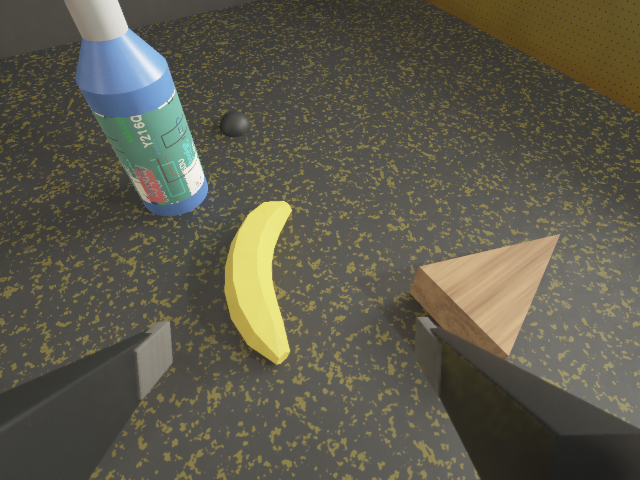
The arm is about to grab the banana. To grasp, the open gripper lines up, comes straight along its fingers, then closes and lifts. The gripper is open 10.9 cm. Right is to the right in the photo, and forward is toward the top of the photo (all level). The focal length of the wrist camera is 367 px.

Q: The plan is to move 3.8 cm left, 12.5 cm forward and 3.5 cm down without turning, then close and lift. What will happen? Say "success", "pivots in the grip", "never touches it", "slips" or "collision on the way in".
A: never touches it

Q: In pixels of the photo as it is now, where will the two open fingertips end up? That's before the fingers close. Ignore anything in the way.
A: (176, 194) and (326, 192)
